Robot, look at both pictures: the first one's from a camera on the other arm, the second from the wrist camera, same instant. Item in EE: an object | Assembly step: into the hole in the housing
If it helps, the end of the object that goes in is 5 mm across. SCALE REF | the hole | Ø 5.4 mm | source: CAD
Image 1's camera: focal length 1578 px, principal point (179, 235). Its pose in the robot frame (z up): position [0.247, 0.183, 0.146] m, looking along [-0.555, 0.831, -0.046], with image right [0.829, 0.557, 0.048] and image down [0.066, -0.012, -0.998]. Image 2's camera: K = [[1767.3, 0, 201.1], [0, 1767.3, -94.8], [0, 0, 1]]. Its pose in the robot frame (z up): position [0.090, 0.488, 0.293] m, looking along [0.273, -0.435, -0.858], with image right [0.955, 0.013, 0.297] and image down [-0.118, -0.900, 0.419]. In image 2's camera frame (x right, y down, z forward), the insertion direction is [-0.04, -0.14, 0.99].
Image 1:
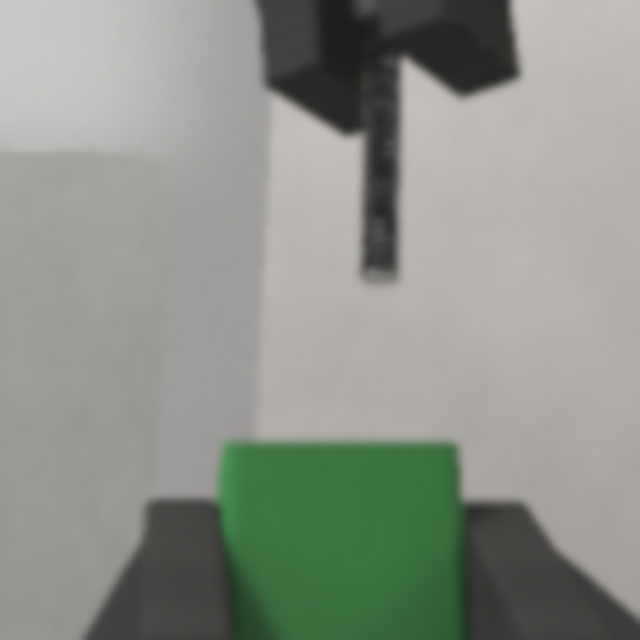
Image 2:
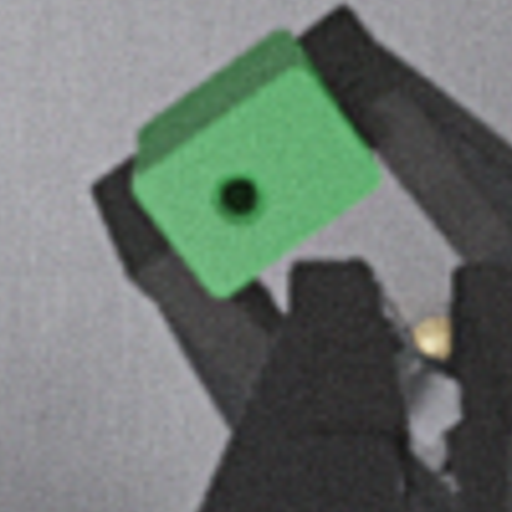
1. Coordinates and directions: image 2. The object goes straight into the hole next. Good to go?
No. Tilt the object's rear end 4° left, pivoting on its tip. Move the object 11 mm left and 7 mm to the near side. Then slide it straight in.
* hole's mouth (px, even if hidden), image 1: (307, 459)
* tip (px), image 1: (379, 280)
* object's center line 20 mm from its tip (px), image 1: (382, 127)
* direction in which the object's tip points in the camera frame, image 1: [-0.06, 0.95, -0.32]
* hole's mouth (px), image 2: (240, 198)
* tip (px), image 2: (353, 273)
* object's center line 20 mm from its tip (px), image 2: (386, 335)
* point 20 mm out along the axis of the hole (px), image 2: (249, 248)
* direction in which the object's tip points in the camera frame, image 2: [-0.10, -0.13, 0.99]
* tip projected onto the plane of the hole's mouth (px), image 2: (335, 222)
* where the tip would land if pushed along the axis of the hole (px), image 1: (386, 440)

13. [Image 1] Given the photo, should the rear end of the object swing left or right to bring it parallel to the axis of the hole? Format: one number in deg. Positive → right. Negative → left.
-3

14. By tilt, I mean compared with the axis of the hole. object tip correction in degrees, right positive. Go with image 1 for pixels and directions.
3

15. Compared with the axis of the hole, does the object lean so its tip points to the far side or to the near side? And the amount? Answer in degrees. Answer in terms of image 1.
2° to the far side
